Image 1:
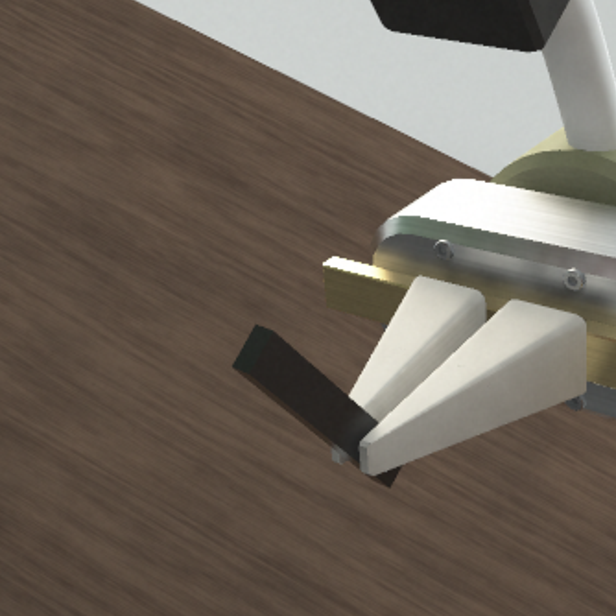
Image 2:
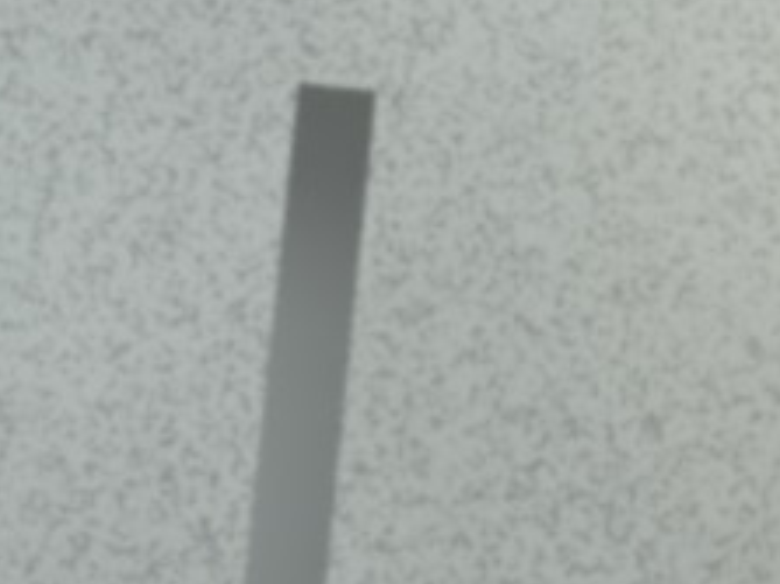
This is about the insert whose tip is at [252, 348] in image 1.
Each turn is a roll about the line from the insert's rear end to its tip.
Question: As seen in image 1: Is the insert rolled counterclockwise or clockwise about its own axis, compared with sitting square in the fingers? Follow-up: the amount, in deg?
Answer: clockwise, 4°

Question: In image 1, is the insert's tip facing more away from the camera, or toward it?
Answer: toward

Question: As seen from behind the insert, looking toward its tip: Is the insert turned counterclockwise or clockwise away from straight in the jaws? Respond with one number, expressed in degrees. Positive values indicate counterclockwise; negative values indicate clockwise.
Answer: 4
